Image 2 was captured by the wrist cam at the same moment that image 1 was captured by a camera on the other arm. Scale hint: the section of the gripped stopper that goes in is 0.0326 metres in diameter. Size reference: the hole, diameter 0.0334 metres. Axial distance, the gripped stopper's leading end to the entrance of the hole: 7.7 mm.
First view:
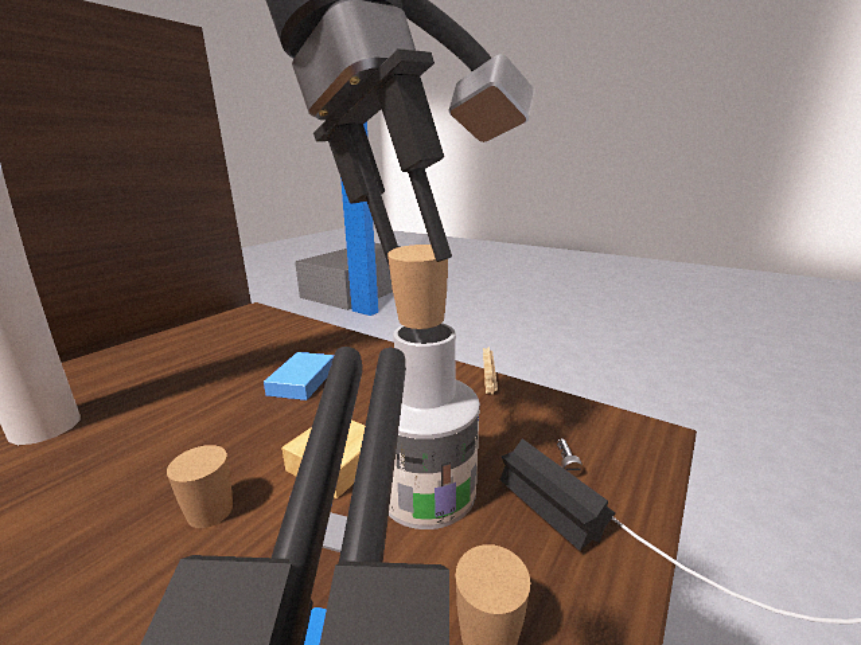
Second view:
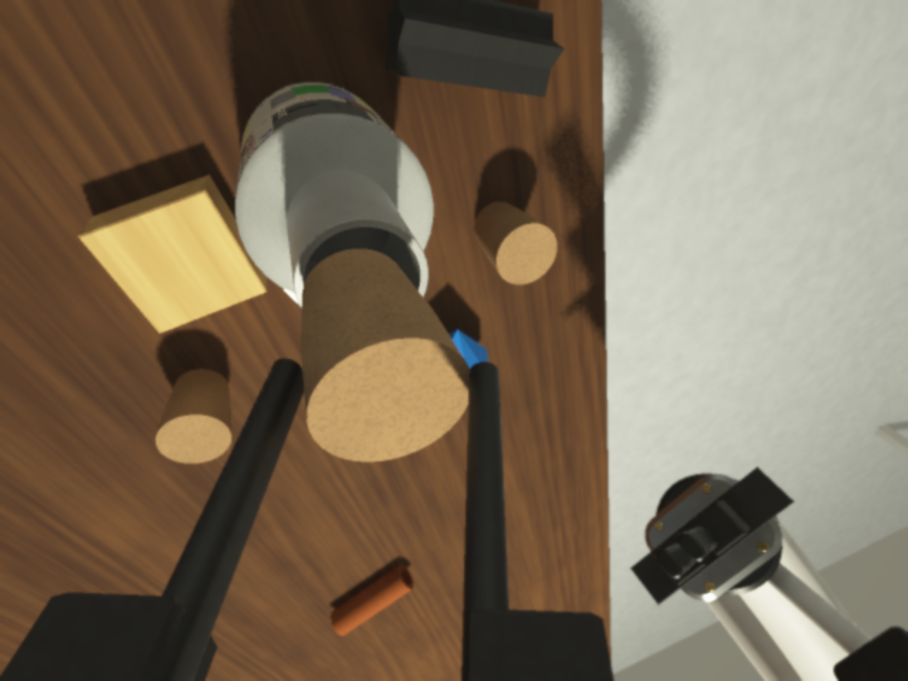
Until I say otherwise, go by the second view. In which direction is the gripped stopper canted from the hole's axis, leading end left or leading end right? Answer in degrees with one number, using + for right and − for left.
-1

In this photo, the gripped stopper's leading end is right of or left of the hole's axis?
Left

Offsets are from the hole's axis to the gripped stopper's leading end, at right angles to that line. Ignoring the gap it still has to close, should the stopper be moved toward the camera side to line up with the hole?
No

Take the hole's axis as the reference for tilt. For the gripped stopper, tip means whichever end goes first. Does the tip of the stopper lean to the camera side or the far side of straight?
It leans to the camera side, by 4°.
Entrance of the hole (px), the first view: (424,332)
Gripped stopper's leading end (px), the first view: (421,318)
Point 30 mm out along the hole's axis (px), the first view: (423,285)
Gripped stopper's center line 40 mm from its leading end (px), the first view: (418,255)
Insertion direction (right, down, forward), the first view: [0.01, 0.93, 0.37]
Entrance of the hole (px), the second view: (364,282)
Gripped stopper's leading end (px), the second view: (356,295)
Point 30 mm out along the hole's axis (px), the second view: (385,342)
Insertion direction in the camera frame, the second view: [-0.32, -0.55, 0.77]
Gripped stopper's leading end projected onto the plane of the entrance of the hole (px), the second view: (351,282)
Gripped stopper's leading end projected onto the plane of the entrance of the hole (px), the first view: (421,330)

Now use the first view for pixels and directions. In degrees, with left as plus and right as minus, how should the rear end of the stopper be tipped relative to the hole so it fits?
-2°

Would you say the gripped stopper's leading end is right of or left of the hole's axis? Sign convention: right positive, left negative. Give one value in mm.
-2
